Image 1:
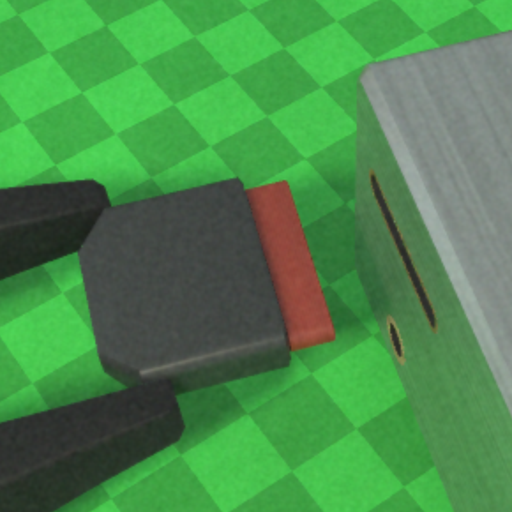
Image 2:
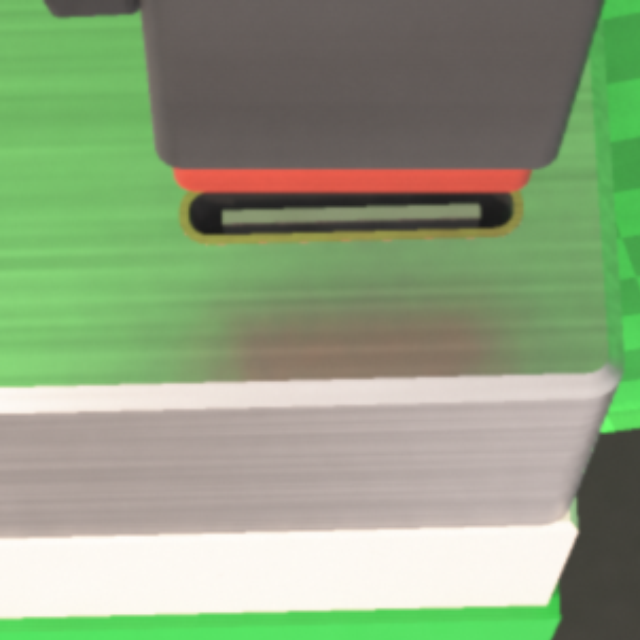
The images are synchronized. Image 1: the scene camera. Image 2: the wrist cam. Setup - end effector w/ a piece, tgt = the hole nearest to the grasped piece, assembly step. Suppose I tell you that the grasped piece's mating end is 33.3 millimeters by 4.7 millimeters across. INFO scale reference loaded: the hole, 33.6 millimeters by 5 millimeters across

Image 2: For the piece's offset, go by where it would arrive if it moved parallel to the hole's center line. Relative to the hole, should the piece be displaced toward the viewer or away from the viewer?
Away from the viewer
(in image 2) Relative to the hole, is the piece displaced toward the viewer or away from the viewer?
Toward the viewer
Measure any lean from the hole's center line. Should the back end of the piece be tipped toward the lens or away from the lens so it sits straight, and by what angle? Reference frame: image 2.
Toward the lens, 2°
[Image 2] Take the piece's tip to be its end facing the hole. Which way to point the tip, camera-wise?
Away from the camera.
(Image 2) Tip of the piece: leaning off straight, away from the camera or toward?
Toward
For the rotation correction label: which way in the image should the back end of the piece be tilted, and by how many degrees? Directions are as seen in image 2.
Left, 3°
